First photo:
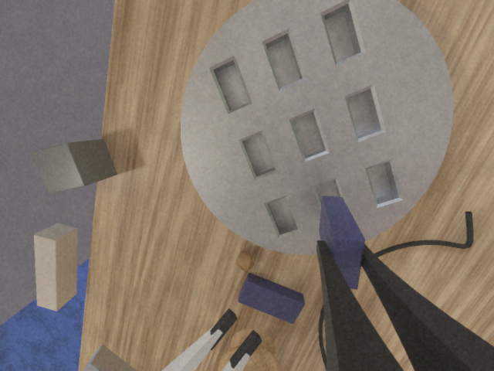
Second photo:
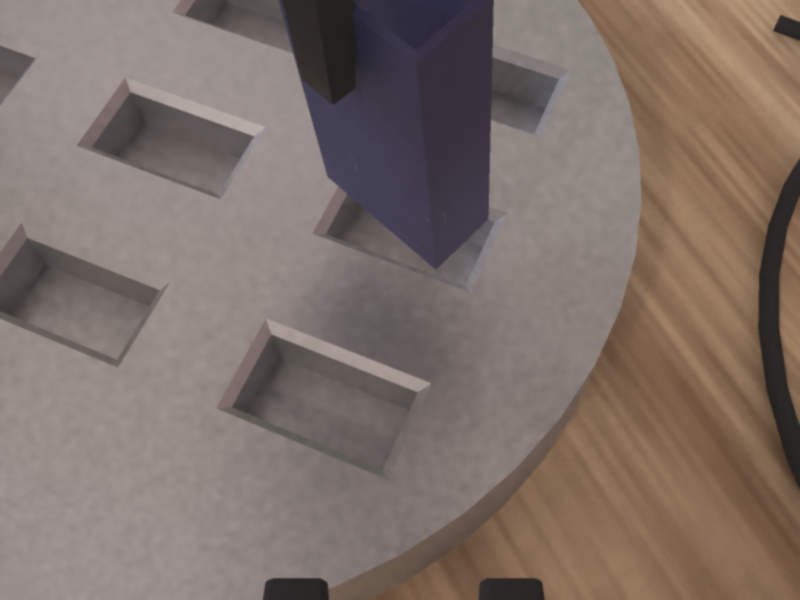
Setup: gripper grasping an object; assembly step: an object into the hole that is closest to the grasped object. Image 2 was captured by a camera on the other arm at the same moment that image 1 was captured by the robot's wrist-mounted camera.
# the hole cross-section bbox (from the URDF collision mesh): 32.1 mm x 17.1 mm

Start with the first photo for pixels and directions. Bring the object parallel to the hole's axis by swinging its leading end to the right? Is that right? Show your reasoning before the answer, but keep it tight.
Leading end at [330, 214]
50 mm back along its center line: [341, 248]
If it were straight, that would be at [351, 248]
The difference has a component of 10.3 px to the left
At about 1.84 px/mm, that's 10.3 / 1.84 = 5.6 mm
Its rear end leans asin(5.6 / 50) = 6° that way, so its leading end points to the right
Final answer: No
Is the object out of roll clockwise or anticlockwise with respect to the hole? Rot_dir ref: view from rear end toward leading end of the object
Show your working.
Across its leading end, its midline runs from [321, 213] to [338, 214]
Matched to the hole, that would run from [322, 216] to [338, 211]
So it's rolled about 22° clockwise
Final answer: Clockwise
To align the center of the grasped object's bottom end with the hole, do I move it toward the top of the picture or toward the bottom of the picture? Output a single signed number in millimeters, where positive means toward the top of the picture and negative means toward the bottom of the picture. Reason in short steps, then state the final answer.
Leading end at [330, 214], hole at [331, 201]
Gap along the axis ≈ 18.3 mm
Pushed straight in, it lands at [324, 205]
Its miss has a component of 4.3 px toward the bottom of the picture
Scale that way ≈ 1.12 px/mm
Offset = 4.3 / 1.12 = 3.8 mm
Final answer: 3.8
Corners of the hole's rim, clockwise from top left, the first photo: [315, 187], [336, 180], [347, 215], [327, 221]
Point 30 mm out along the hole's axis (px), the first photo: [341, 215]
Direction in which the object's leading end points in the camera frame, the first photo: [0.21, -0.28, 0.94]
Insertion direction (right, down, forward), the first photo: [0.10, -0.28, 0.96]
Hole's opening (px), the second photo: [410, 223]
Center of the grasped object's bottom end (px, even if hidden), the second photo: [407, 200]
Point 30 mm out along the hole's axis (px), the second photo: [412, 136]
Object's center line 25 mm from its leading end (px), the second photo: [397, 129]
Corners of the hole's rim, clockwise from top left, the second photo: [358, 168], [495, 216], [466, 281], [324, 229]
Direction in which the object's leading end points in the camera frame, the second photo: [0.07, 0.39, 0.92]
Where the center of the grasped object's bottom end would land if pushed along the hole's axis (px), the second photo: [406, 248]
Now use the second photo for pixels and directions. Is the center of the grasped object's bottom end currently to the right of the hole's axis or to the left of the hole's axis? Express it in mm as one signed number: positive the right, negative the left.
-0.8
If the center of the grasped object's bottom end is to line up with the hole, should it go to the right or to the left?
Right
